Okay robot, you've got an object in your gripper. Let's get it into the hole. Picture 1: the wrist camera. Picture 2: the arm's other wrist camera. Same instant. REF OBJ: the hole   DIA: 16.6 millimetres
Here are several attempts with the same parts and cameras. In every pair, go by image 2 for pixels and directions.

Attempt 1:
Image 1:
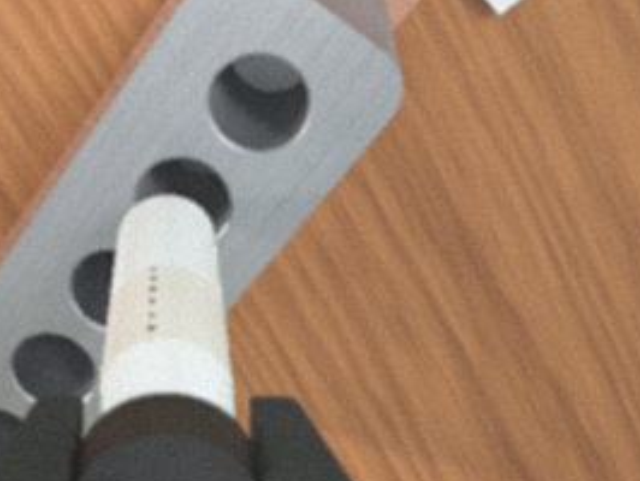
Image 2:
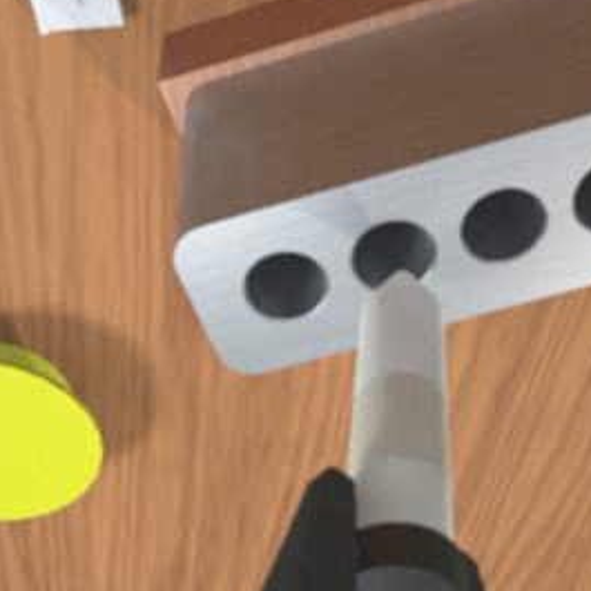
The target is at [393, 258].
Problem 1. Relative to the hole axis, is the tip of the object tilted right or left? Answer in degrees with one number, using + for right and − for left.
7
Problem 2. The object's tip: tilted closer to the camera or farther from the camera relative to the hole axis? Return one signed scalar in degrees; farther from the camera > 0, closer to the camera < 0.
6
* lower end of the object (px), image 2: [402, 279]
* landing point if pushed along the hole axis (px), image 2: [399, 265]
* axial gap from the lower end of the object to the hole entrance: 4.7 mm

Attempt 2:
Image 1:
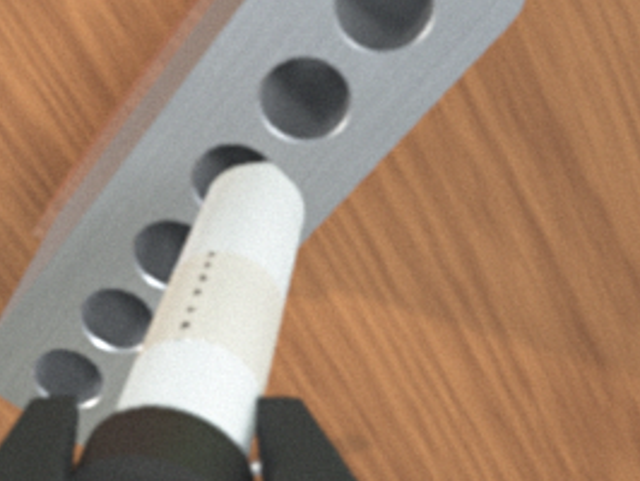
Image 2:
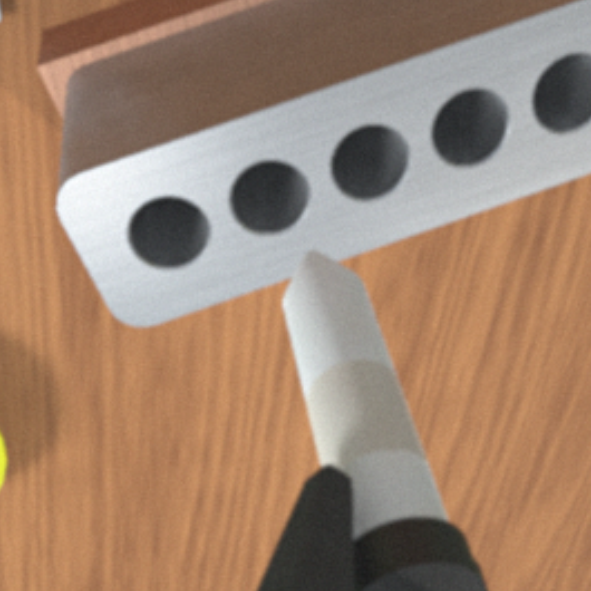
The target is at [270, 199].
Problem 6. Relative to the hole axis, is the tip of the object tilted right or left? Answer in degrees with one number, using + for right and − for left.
2
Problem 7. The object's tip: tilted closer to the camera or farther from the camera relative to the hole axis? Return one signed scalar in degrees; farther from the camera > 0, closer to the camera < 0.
-3
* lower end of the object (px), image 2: [312, 258]
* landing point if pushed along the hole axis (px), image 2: [292, 201]
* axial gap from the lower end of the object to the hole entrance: 24.5 mm

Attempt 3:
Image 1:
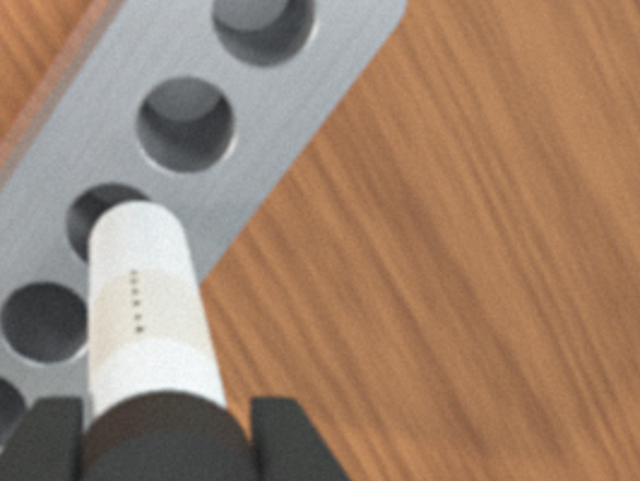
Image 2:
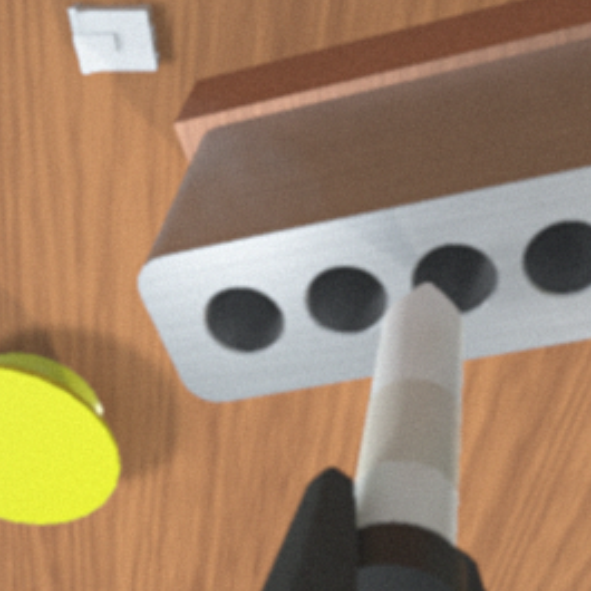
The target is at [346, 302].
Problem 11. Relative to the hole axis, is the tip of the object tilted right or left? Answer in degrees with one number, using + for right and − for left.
3
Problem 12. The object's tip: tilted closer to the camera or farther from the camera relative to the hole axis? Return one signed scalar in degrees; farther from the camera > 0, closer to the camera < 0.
2
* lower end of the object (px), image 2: [427, 291]
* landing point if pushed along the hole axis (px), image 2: [427, 281]
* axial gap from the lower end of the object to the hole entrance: 3.6 mm

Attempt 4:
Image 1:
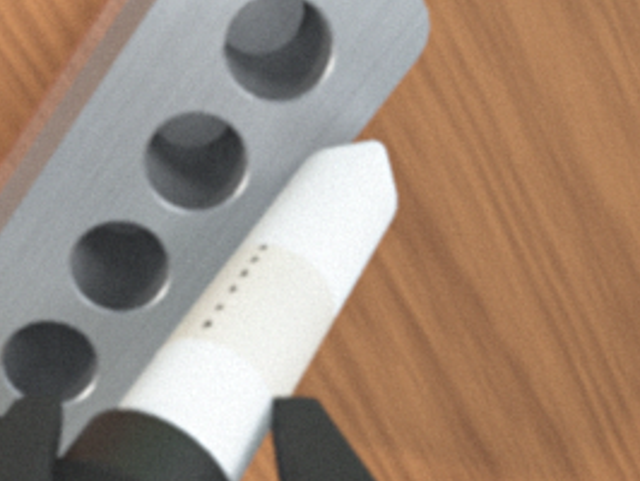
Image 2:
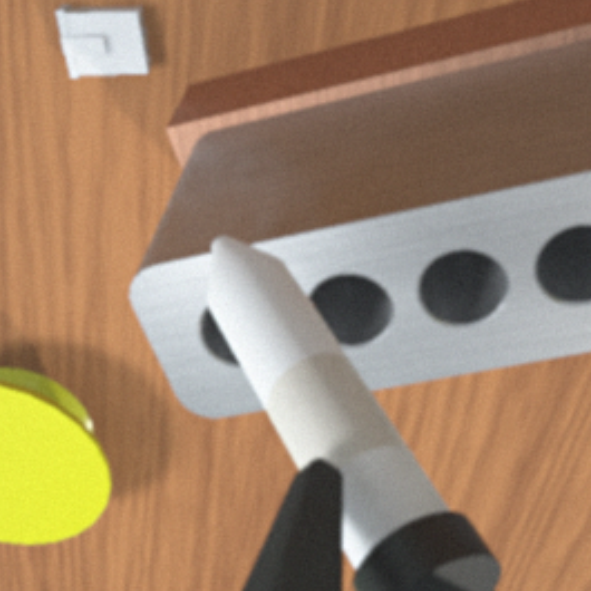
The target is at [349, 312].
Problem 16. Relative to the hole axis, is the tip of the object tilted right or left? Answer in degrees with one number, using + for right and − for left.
-30
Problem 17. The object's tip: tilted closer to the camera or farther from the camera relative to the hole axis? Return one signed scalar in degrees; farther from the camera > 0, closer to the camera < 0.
-3
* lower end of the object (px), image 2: [222, 244]
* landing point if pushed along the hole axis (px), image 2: [224, 236]
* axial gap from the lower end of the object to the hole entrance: 3.0 mm

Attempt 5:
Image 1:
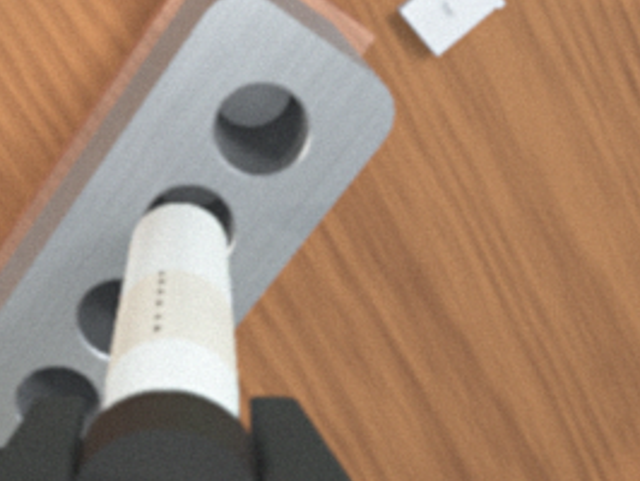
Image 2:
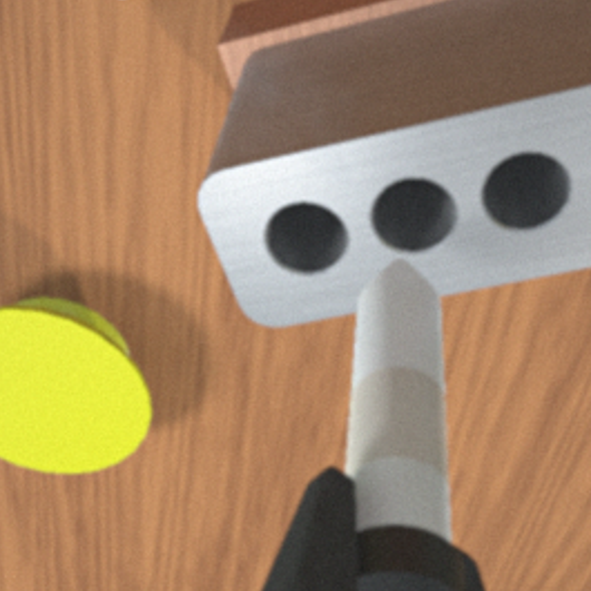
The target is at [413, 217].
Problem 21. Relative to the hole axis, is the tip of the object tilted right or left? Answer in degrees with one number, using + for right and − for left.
0
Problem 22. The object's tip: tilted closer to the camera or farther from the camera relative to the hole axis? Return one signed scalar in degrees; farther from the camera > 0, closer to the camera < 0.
0
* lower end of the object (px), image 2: [399, 266]
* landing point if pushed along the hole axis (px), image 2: [400, 238]
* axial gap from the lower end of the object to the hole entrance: 10.1 mm

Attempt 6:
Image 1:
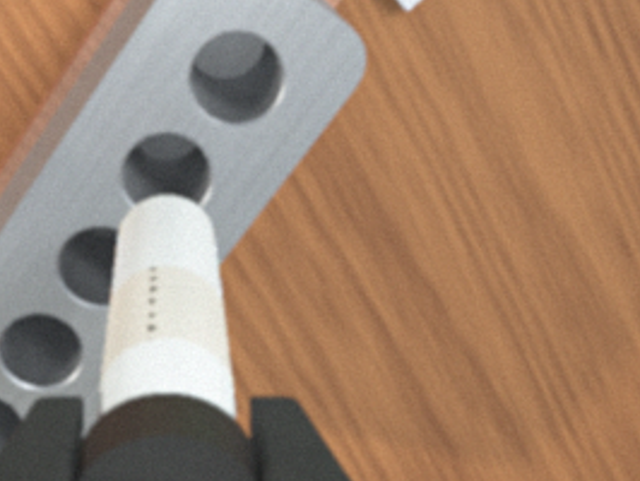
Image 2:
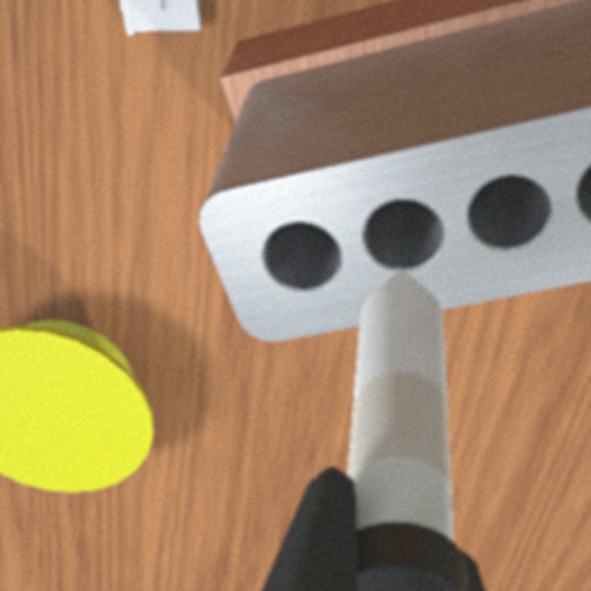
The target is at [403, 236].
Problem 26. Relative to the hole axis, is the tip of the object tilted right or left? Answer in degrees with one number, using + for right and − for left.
0
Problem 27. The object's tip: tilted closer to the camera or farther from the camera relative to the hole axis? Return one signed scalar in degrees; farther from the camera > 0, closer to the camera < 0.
0
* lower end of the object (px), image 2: [402, 279]
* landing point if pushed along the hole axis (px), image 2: [403, 236]
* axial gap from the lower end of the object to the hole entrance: 17.1 mm
